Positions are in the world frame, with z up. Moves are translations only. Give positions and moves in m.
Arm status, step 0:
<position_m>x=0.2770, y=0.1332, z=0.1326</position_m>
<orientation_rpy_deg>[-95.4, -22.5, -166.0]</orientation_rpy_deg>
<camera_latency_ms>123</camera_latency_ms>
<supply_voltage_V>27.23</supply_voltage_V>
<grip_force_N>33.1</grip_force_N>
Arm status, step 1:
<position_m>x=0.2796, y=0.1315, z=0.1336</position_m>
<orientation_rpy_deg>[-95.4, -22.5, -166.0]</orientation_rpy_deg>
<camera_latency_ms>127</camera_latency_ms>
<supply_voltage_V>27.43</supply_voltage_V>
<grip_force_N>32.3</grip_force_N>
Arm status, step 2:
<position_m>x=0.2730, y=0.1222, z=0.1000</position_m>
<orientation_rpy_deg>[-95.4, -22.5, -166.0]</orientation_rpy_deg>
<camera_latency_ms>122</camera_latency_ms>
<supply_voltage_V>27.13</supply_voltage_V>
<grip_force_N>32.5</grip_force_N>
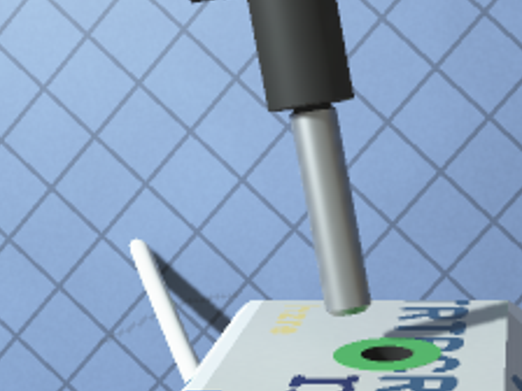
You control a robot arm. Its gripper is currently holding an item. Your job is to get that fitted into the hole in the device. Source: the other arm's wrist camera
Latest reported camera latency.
122 ms

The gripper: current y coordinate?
0.1222
